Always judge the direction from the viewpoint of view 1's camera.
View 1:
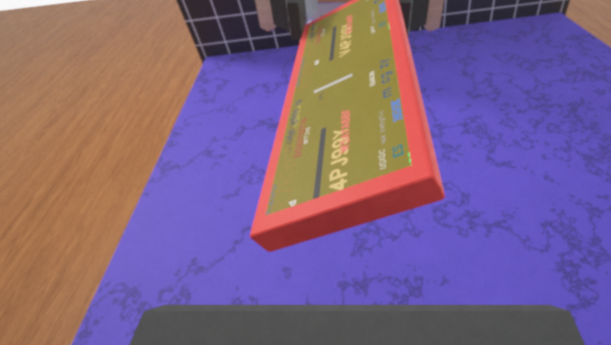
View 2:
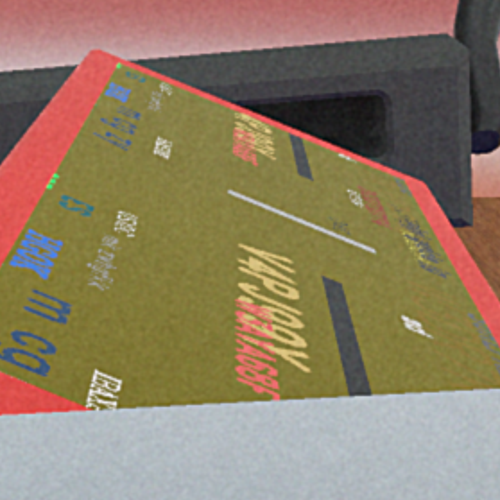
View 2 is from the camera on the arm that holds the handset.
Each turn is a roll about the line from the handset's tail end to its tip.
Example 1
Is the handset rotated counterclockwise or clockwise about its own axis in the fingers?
Counterclockwise
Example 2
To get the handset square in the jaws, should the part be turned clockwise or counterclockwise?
Clockwise
